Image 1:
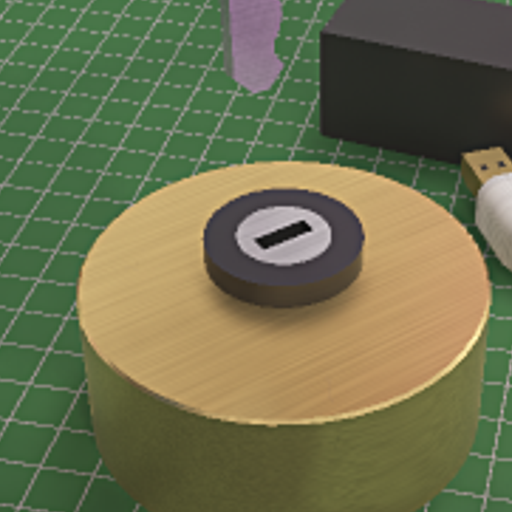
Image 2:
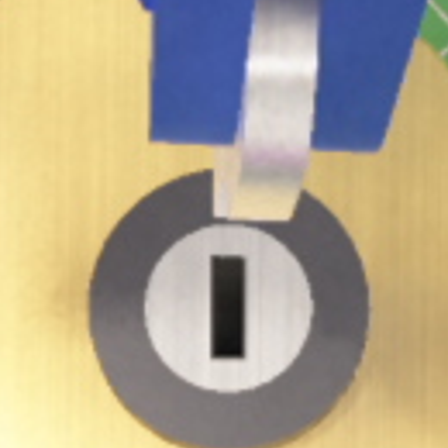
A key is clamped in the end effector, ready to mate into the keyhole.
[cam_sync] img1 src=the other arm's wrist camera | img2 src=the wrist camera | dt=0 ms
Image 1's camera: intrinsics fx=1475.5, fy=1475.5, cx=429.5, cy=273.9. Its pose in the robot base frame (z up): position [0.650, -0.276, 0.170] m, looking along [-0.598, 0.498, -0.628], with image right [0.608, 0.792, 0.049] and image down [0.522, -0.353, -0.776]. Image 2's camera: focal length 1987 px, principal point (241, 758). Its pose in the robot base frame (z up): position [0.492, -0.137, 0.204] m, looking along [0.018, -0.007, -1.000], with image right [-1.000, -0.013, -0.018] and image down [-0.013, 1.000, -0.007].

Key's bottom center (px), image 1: (256, 87)
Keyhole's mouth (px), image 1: (284, 234)
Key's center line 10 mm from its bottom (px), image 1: (253, 22)
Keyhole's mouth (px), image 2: (228, 308)
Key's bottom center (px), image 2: (230, 173)
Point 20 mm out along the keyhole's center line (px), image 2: (222, 247)
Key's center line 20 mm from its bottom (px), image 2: (252, 88)
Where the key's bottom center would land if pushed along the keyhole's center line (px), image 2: (238, 266)
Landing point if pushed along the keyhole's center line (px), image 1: (261, 240)
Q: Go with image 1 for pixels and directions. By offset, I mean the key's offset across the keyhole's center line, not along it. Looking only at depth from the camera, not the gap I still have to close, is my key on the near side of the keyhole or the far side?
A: It's on the near side.
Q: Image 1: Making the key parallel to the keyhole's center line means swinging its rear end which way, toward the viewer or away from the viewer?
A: Toward
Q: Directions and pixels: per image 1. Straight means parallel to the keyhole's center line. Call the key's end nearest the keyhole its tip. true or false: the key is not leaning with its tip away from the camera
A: true
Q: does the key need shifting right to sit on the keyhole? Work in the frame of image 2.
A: no
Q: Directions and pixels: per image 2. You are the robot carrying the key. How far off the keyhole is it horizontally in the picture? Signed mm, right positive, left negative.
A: +0.9 mm
